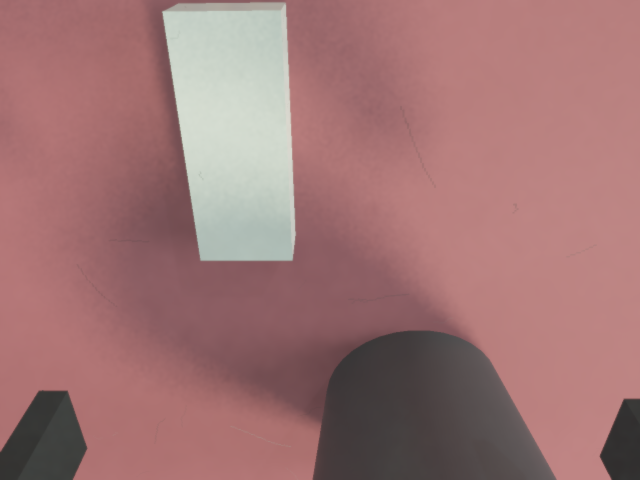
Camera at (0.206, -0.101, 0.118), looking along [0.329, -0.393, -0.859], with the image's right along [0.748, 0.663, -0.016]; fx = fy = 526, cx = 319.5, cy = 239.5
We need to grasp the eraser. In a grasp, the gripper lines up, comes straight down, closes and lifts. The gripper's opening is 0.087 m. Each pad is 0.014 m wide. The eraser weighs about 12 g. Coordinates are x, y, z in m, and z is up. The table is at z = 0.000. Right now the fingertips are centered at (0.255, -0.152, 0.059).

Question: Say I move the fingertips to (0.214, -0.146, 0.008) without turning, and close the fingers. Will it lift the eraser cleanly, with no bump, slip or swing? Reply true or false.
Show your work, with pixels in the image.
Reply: Open fingertips: (21, 130) and (419, 133)
Their height above the table: 0.008 m
Way in: clear.
The fingers overlap it by 0.004 m from their tips.
Width at the pads: 0.021 m
Once gripped, the pads press on it head-on.
Weight: about 12 g
Center of mass: (239, 141), 0.003 m horizontally from the middle of where it's gripped
The pads can hold that.
Answer: true

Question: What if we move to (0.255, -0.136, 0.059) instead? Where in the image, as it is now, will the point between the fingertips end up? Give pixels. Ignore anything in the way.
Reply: (411, 372)

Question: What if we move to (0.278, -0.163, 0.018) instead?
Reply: (375, 356)

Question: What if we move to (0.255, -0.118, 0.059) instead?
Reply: (509, 299)

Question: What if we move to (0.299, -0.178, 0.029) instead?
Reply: (397, 455)
